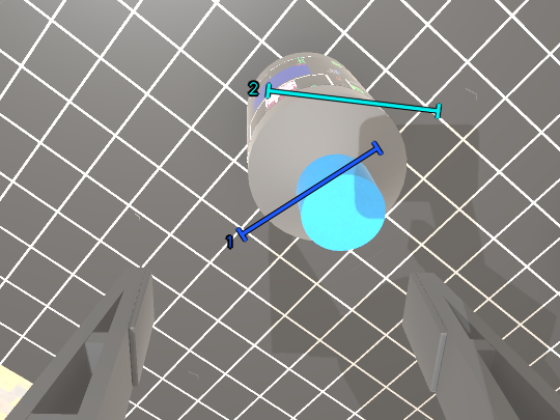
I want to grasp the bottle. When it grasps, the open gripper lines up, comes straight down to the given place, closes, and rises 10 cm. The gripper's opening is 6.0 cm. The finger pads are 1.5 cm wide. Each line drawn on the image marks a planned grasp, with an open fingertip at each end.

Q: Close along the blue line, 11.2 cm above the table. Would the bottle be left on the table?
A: No
